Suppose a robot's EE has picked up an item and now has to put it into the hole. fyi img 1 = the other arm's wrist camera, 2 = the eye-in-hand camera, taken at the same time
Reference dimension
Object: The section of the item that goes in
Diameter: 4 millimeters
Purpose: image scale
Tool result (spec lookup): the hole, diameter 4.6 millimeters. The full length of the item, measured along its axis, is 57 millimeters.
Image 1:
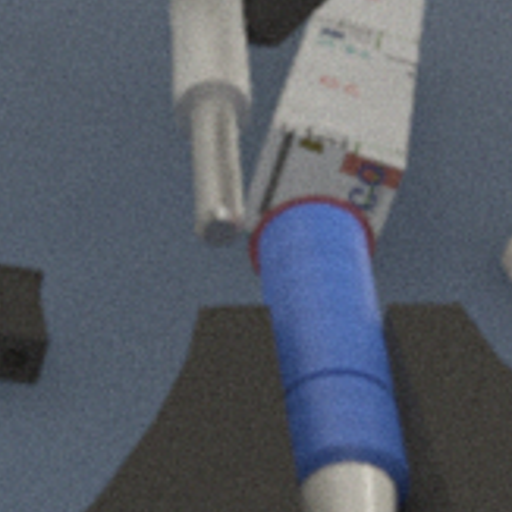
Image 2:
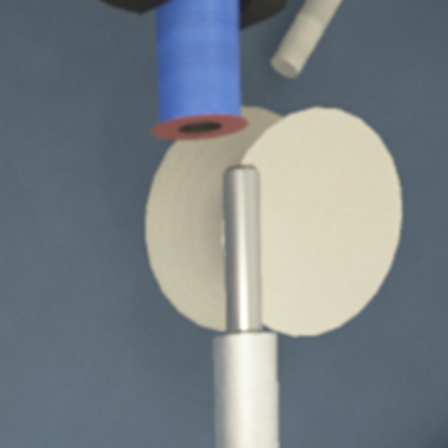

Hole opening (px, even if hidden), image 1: (311, 246)
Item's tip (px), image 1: (220, 232)
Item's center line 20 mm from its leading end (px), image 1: (212, 101)
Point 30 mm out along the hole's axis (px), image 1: (285, 55)
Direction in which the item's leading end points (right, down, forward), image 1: [-0.04, 0.65, -0.76]
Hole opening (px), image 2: (199, 127)
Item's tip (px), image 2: (240, 167)
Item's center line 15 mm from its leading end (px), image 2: (243, 307)
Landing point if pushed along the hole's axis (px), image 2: (240, 137)
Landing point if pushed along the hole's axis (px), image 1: (221, 255)

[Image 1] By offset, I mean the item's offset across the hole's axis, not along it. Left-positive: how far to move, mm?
-7.1 mm

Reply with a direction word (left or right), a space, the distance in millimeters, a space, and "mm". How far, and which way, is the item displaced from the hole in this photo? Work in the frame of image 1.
left 7.1 mm

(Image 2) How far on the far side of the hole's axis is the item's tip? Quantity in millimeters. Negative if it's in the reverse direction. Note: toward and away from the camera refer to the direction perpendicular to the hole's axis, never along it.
5.8

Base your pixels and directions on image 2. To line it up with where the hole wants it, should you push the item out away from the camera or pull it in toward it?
Pull in
